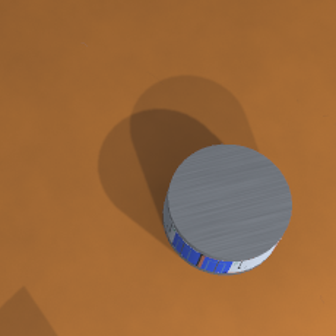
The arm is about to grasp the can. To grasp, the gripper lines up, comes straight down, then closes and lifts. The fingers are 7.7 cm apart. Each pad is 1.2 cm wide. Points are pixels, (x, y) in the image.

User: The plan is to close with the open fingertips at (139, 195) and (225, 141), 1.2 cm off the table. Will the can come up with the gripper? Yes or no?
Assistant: No
